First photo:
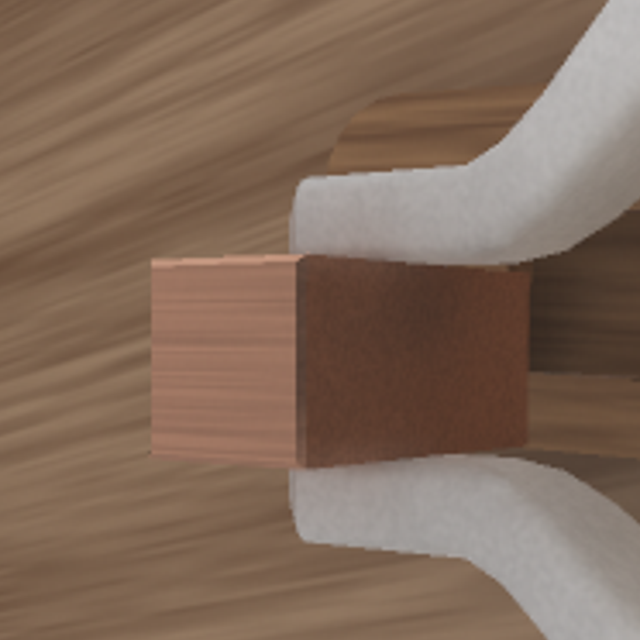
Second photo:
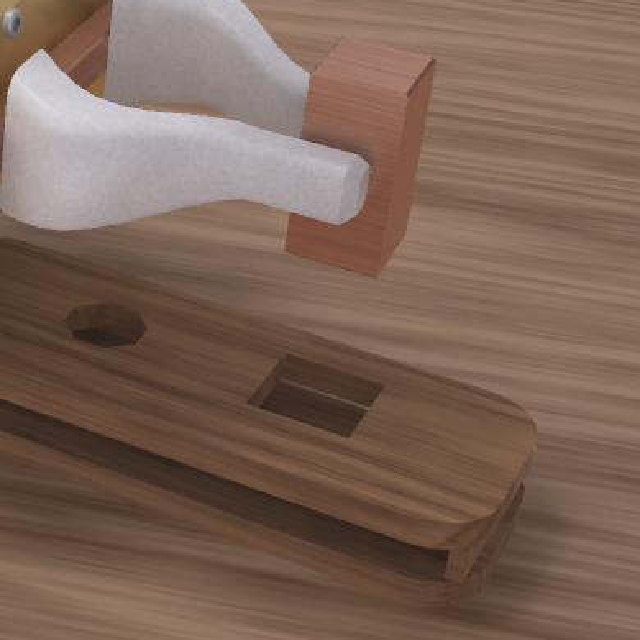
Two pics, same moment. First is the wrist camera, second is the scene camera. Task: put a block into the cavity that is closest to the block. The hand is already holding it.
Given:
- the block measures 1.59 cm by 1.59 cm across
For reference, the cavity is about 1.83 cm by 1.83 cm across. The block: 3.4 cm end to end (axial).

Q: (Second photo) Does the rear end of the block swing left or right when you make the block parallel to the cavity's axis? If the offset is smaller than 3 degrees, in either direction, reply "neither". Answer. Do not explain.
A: neither

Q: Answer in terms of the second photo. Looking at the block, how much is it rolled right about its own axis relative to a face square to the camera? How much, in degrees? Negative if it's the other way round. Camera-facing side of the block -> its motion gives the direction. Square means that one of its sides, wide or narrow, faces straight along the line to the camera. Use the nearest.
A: -14

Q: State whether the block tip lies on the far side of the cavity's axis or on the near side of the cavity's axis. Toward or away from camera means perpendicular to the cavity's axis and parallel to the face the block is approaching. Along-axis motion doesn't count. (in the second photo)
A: Far side

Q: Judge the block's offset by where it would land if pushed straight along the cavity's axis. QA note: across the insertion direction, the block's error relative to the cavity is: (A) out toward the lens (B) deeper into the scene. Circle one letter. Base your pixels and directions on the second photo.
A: B

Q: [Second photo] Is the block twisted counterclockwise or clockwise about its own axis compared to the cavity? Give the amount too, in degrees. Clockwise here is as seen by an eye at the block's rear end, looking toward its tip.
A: Counterclockwise, 2 degrees

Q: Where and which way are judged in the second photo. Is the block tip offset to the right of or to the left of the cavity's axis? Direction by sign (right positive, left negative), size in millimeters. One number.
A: +1

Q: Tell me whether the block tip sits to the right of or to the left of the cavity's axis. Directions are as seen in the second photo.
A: Right

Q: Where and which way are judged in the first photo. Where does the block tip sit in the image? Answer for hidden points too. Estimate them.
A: (459, 358)

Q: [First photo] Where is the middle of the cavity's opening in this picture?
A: (578, 293)

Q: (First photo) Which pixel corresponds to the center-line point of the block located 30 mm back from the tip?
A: (252, 360)

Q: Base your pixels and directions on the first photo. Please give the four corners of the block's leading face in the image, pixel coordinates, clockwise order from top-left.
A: (396, 282), (526, 279), (526, 439), (395, 433)

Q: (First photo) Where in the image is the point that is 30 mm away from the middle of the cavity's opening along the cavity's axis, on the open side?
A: (427, 285)

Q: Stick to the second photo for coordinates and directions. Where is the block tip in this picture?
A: (345, 245)

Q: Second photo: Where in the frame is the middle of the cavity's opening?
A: (316, 394)

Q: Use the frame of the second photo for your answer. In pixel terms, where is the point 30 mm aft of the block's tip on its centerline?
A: (370, 84)

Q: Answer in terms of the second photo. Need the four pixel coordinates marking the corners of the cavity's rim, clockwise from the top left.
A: (285, 353), (385, 385), (348, 438), (245, 403)

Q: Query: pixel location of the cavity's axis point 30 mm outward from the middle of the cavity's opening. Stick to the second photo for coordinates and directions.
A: (340, 243)

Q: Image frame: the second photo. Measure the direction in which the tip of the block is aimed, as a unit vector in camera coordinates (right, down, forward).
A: [-0.04, 0.86, 0.50]

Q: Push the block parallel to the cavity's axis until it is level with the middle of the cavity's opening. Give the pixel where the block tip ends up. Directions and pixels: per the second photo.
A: (324, 373)

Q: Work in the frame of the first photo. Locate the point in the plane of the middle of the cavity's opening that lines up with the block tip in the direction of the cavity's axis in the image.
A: (585, 356)

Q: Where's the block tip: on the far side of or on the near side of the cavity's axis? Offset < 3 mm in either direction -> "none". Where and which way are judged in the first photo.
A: none

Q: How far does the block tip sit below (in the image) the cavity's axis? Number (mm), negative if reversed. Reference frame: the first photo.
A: +7
